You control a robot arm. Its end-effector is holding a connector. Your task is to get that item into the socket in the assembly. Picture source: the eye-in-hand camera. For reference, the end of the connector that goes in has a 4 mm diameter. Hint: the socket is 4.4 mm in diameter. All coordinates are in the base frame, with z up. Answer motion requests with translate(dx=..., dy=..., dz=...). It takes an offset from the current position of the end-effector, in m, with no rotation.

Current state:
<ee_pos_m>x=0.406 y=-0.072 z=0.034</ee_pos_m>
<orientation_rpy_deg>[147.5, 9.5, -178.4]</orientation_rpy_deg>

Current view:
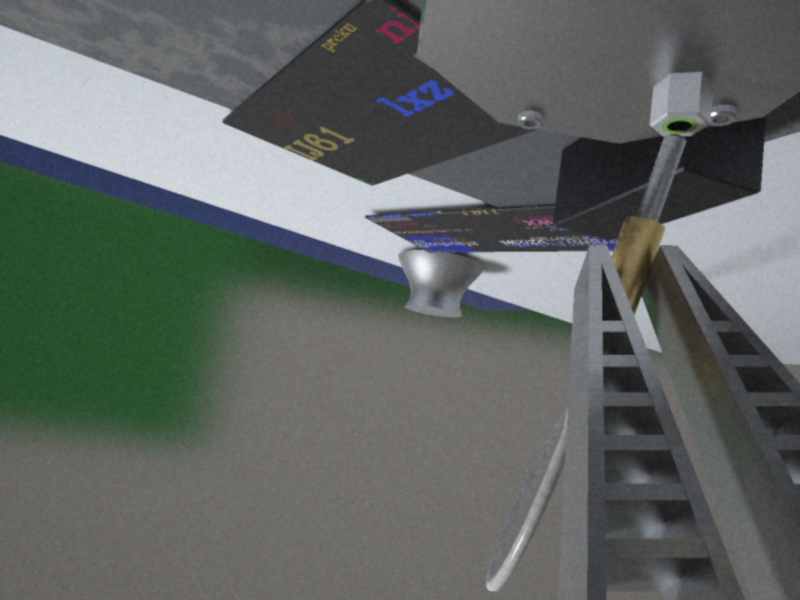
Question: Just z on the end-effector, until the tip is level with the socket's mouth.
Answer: translate(dx=0.000, dy=0.000, dz=-0.002)

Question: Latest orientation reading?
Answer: [147.5, 9.5, -178.4]

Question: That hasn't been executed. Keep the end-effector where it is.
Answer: translate(dx=0.000, dy=0.000, dz=0.000)
